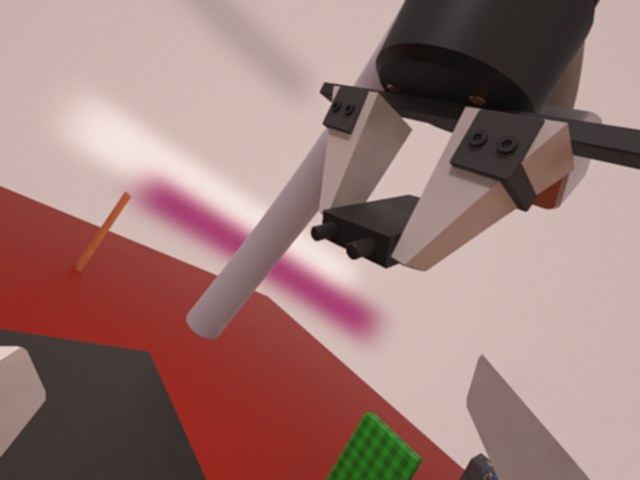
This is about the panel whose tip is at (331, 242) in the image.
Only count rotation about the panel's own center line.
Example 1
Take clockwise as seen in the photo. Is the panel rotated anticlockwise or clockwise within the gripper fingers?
anticlockwise
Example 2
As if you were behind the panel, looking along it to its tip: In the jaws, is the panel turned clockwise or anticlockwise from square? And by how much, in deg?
clockwise, 7°
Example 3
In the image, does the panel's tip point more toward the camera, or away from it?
toward
